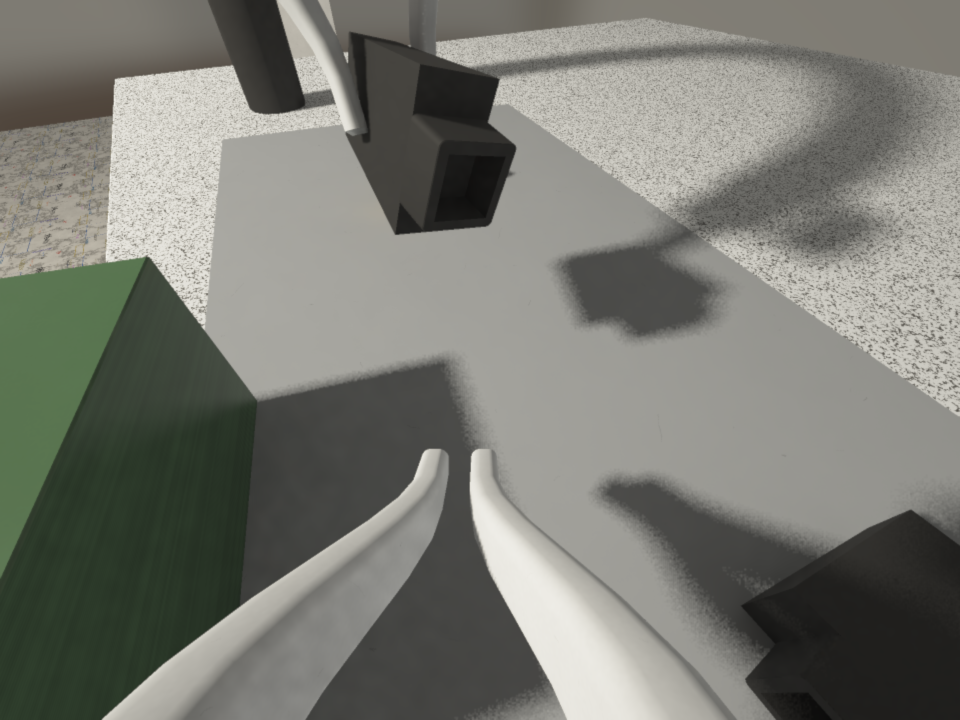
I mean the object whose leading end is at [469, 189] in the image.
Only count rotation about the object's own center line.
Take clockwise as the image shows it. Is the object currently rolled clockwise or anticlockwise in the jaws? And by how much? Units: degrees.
clockwise, 14°
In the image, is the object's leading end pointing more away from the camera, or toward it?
toward
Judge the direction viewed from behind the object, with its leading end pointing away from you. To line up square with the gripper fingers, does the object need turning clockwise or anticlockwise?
clockwise
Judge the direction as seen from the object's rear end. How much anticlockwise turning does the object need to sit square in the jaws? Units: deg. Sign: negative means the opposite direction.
-14
